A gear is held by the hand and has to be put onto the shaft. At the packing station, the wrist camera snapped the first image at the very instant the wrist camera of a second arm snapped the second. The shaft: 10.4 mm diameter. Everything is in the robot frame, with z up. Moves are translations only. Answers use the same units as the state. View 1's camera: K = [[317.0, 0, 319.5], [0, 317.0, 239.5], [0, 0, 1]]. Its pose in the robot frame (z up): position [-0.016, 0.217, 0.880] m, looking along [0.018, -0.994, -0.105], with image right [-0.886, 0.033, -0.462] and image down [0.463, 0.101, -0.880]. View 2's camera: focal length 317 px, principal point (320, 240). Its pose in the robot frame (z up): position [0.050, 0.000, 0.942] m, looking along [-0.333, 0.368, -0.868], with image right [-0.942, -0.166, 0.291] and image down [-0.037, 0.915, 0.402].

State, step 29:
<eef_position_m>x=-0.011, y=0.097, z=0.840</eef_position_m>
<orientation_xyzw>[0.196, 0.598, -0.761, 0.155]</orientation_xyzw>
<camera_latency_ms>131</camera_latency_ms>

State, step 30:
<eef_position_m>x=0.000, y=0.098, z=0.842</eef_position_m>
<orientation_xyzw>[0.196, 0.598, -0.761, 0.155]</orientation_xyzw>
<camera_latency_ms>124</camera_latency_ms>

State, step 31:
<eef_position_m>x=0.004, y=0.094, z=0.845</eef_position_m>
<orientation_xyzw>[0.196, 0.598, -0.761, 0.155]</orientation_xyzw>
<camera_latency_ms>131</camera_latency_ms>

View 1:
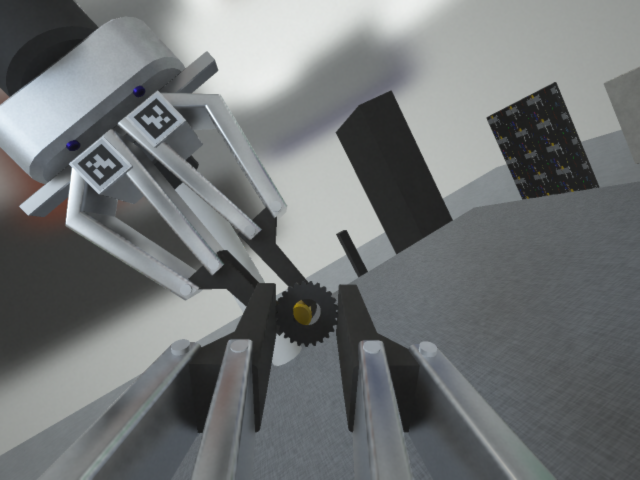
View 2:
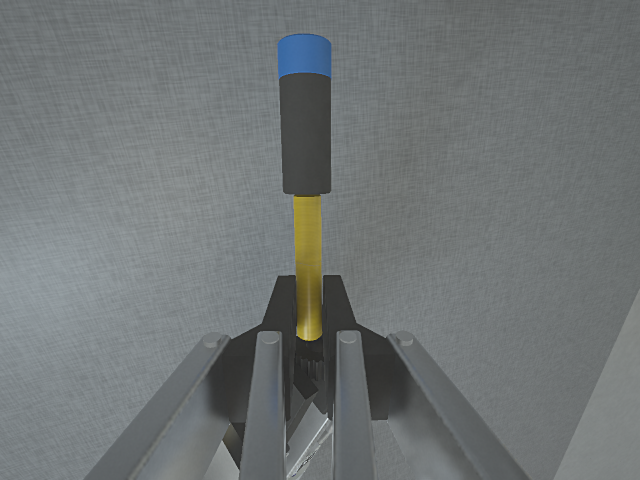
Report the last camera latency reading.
131 ms

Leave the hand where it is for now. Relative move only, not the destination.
x=0.000, y=0.000, z=0.000

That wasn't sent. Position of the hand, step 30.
x=0.000, y=0.098, z=0.842

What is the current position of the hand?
x=0.004, y=0.094, z=0.845
